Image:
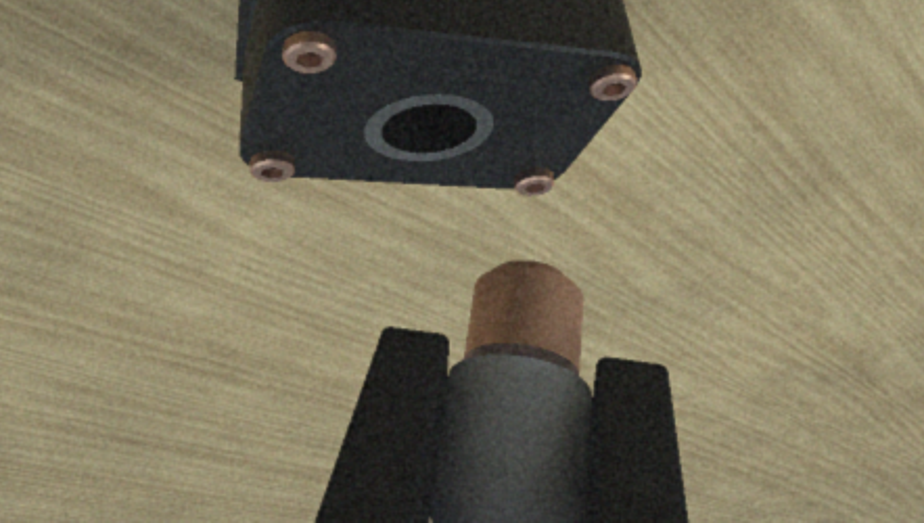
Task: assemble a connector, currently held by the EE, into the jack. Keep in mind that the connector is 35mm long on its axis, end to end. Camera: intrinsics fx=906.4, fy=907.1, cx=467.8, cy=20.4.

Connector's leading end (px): [530, 279]
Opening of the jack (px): [429, 129]
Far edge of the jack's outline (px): [433, 152]
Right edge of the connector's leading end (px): [568, 283]
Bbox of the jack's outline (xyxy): [381, 103, 476, 153]
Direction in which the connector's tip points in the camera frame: [0.14, -0.72, 0.68]
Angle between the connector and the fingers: 30°
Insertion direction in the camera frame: [-0.11, -0.80, 0.60]
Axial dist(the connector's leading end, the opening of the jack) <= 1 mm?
No
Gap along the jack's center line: 27.8 mm
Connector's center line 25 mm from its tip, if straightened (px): [562, 492]
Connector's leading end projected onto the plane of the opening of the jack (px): [502, 98]
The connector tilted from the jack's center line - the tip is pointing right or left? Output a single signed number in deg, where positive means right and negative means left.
14
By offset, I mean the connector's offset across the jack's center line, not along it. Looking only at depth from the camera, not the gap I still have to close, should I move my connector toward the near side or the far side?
Toward the far side.
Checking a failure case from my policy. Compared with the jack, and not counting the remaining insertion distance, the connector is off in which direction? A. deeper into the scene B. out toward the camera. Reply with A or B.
B
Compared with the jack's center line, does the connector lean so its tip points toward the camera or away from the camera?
Away
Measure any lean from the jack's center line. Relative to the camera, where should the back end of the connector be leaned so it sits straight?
Away from the camera
